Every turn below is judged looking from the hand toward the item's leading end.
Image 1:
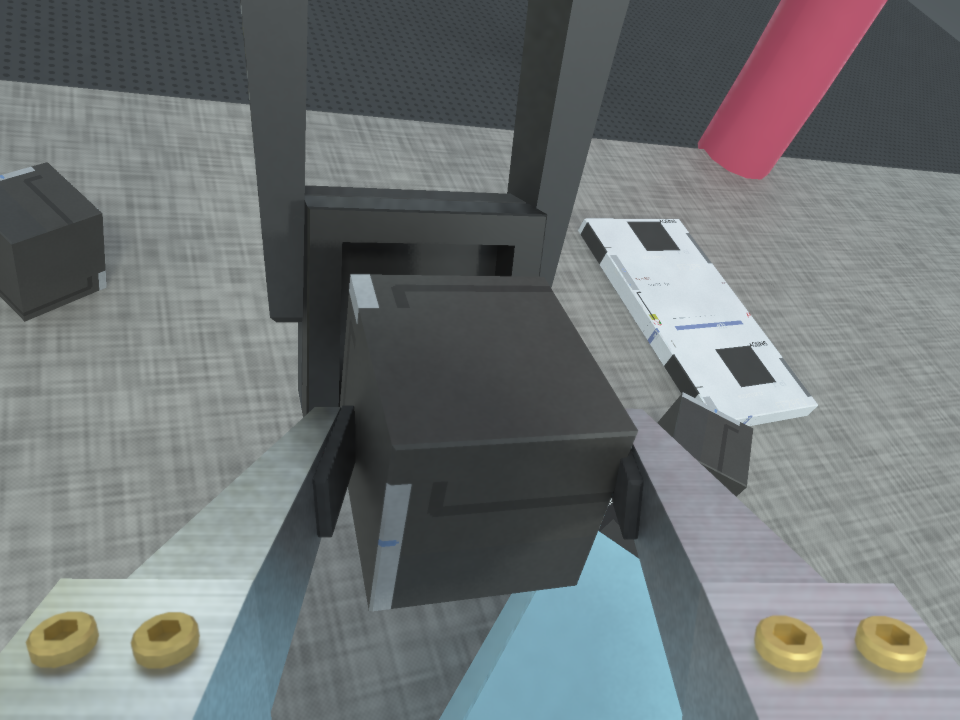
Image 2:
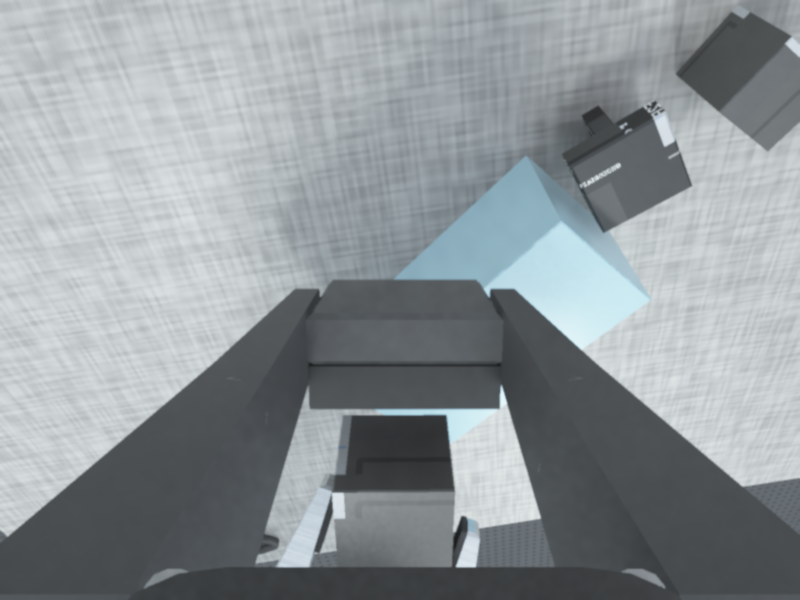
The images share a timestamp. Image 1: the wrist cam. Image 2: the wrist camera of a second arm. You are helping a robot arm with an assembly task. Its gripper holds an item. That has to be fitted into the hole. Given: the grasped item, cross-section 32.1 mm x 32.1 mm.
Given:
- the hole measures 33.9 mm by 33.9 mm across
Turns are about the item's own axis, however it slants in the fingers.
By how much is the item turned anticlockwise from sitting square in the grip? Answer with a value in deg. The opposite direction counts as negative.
-10
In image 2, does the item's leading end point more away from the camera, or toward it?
toward
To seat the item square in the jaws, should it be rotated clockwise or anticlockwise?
anticlockwise
